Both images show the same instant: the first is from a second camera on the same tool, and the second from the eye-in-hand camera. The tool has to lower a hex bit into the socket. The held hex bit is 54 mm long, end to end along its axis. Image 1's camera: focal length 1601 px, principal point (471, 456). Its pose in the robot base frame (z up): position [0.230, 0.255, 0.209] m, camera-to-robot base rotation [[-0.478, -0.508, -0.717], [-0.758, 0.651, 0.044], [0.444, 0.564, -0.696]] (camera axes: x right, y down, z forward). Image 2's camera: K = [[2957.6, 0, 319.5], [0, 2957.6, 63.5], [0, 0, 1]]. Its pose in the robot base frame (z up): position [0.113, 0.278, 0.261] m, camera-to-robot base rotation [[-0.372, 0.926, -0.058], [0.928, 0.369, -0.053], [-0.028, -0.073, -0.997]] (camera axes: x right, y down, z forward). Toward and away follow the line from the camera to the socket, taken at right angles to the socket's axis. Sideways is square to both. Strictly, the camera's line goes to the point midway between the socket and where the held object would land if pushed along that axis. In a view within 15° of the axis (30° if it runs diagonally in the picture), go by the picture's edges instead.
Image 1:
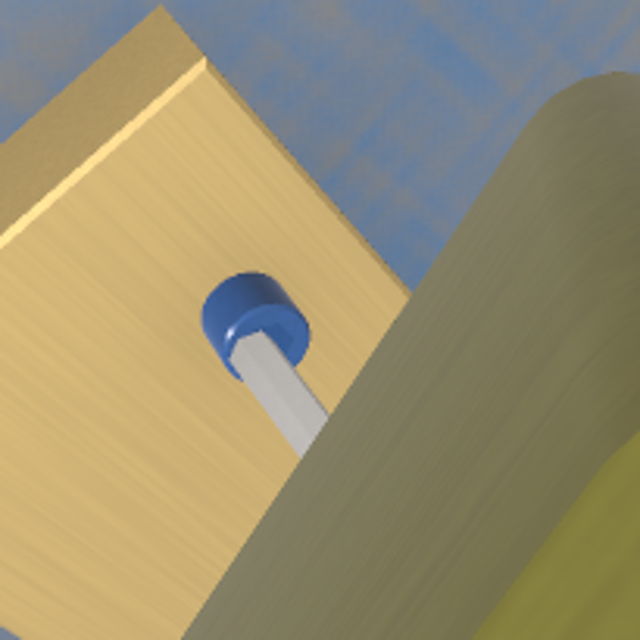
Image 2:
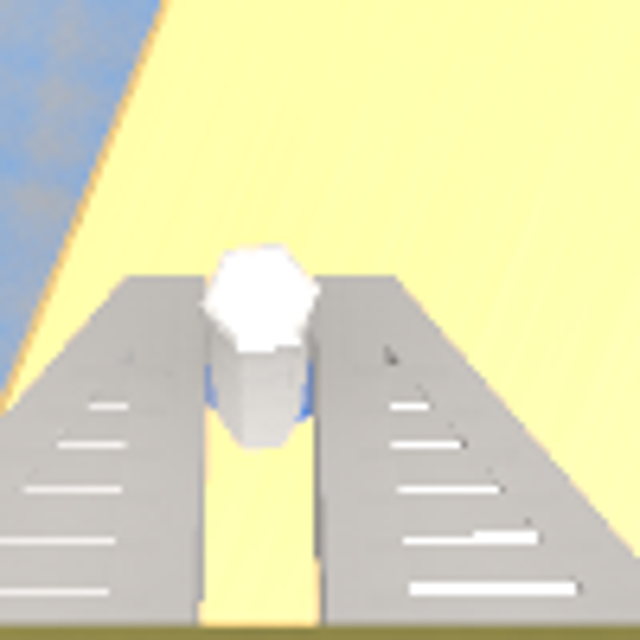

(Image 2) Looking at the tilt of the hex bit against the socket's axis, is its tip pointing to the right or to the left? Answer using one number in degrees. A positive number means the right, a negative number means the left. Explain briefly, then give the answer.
Tip at (260, 412)
50 mm back along its center line: (260, 306)
If it were straight, that would be at (208, 460)
The difference has a component of 51.0 px to the right
At about 21.56 px/mm, that's 51.0 / 21.56 = 2.4 mm
Its rear end leans asin(2.4 / 50) = 3° that way, so its tip points to the left
=> -3
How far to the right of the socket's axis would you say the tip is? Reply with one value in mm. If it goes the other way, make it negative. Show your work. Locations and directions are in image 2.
Tip at (260, 412), socket at (265, 350)
Gap along the axis ≈ 3.0 mm
Pushed straight in, it lands at (262, 410)
Its miss has a component of 3.5 px to the left
Scale that way ≈ 15.59 px/mm
Offset = 3.5 / 15.59 = 0.2 mm
=> -0.2
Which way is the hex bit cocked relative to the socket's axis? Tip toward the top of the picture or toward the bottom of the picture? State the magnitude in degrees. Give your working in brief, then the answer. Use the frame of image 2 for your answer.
Tip at (260, 412)
50 mm back along its center line: (260, 306)
If it were straight, that would be at (208, 460)
The difference has a component of 153.5 px toward the top of the picture
At about 21.7 px/mm, that's 153.5 / 21.7 = 7.1 mm
Its rear end leans asin(7.1 / 50) = 8° that way, so its tip points toward the bottom of the picture
=> Down, 8°
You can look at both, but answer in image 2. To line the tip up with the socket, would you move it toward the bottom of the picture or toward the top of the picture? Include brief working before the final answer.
Tip at (260, 412), socket at (265, 350)
Gap along the axis ≈ 3.0 mm
Pushed straight in, it lands at (262, 410)
Its miss has a component of 59.3 px toward the bottom of the picture
Scale that way ≈ 15.69 px/mm
Offset = 59.3 / 15.69 = 3.8 mm
=> Up
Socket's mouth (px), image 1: (268, 346)
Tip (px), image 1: (250, 349)
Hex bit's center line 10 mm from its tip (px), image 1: (293, 406)
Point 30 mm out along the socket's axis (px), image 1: (378, 505)
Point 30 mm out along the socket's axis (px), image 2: (240, 364)
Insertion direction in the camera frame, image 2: [0.03, 0.07, 1.00]
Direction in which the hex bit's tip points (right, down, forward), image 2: [-0.02, 0.21, 0.98]
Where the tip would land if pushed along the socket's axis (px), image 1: (240, 334)
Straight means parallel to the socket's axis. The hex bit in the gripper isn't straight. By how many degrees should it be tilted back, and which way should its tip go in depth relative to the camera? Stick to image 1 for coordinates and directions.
8°, tip away from the camera
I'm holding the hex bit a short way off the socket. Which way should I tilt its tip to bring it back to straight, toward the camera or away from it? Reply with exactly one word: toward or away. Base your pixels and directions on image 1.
away
